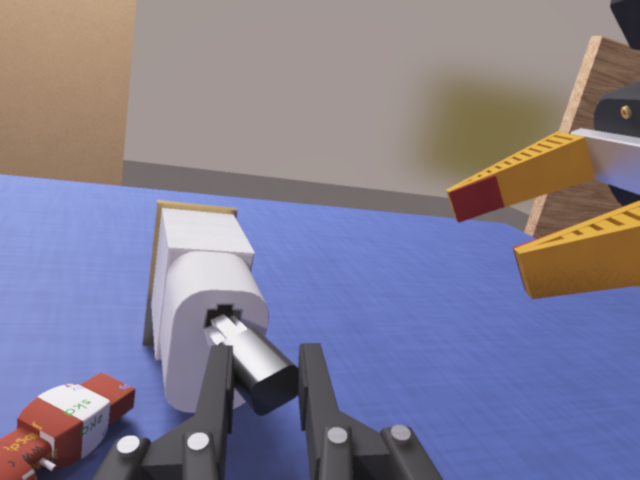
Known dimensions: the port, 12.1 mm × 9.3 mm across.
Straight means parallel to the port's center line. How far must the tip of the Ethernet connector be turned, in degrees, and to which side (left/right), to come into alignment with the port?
15 degrees, right

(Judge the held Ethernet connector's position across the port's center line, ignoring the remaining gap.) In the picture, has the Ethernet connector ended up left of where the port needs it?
Yes

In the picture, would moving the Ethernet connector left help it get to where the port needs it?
No

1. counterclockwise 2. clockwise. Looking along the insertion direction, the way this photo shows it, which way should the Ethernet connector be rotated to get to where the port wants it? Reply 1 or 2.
2

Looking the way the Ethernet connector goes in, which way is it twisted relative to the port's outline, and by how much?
Counterclockwise, 20°

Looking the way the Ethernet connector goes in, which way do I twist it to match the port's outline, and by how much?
Clockwise, 20°

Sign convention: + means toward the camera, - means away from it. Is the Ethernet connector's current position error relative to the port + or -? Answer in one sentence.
The error is -.

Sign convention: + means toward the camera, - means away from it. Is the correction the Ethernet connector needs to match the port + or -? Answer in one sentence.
The correction is +.
